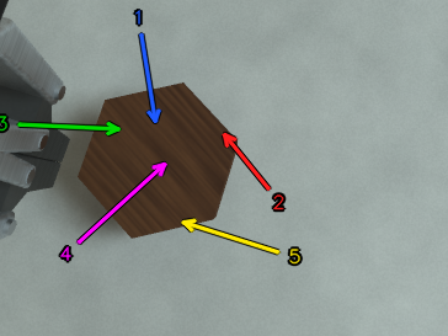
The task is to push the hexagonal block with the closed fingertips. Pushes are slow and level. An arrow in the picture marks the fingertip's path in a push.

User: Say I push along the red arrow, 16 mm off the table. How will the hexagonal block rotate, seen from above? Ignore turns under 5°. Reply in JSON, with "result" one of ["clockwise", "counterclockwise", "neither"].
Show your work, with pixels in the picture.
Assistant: The push goes from (268, 188) to (224, 134).
In the picture, it goes mostly up.
The center of mass is at (163, 161).
The push's line passes right of the center of mass.
Pushing up, right of the center of mass, turns it counterclockwise.
Answer: {"result": "counterclockwise"}
